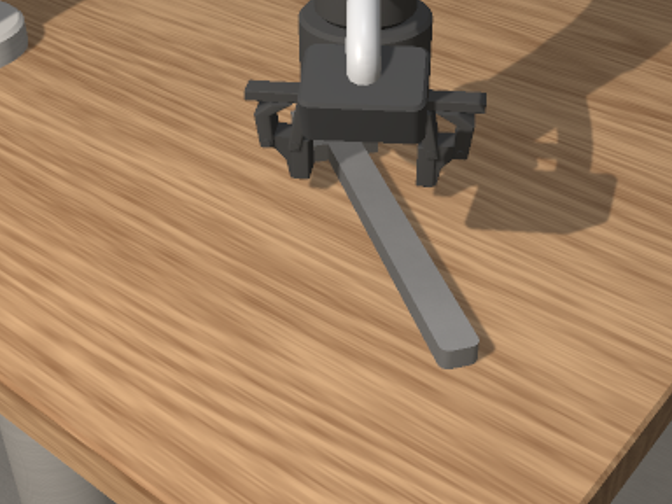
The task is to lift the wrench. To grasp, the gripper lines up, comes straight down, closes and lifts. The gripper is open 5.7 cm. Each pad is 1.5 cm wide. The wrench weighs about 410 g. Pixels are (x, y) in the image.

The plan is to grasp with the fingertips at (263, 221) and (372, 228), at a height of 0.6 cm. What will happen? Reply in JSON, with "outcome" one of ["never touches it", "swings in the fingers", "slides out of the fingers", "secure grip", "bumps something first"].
{"outcome": "bumps something first"}
